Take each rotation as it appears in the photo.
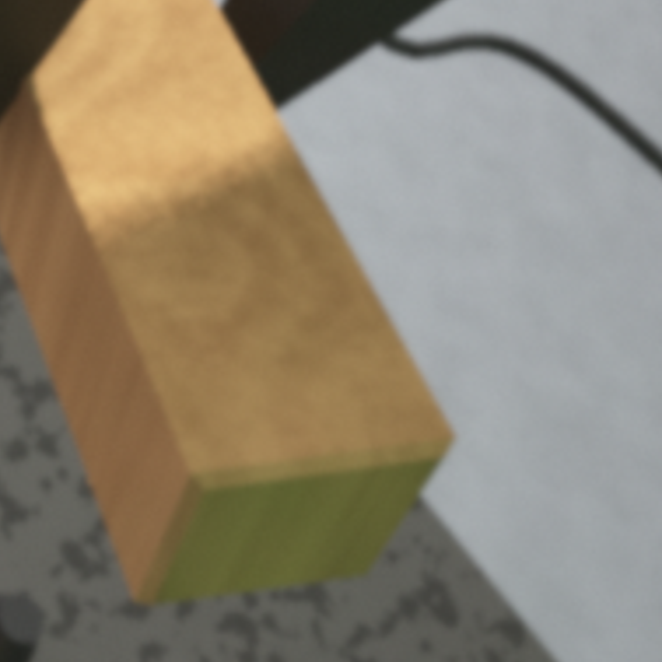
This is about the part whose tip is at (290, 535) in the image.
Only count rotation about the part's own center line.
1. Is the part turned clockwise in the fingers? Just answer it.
No
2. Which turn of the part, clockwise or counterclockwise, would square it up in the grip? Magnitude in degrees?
16.2° clockwise
